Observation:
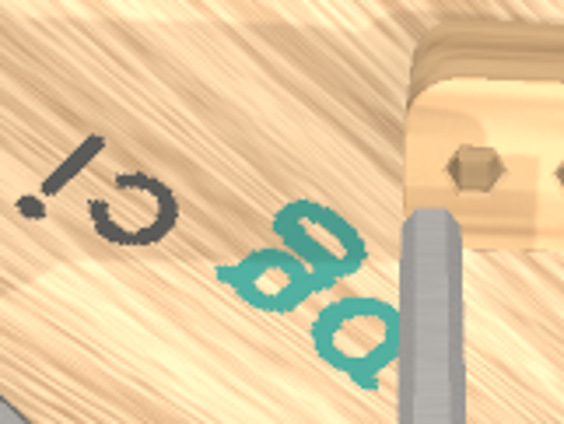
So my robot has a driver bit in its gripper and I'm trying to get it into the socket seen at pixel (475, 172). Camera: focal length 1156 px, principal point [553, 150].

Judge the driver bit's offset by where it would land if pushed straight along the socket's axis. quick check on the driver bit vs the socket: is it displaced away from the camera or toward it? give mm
toward the camera, 3.4 mm
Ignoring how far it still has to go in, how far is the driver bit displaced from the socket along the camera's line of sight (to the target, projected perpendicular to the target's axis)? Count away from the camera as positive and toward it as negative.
-3.4 mm
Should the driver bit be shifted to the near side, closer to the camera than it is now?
No
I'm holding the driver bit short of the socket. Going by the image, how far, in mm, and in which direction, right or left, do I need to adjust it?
6.0 mm, right
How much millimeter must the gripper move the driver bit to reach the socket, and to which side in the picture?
6.0 mm to the right
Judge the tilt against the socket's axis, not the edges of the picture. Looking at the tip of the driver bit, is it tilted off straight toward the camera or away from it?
Toward
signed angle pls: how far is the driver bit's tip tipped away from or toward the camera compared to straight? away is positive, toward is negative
-17°
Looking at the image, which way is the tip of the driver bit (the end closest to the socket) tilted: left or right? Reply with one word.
left
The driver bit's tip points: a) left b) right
a
